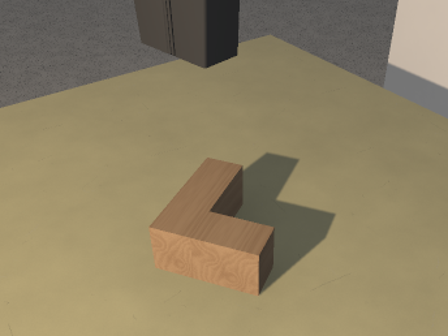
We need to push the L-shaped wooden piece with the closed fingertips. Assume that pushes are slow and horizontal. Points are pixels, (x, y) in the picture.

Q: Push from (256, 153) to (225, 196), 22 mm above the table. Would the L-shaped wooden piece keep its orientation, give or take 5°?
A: Yes.
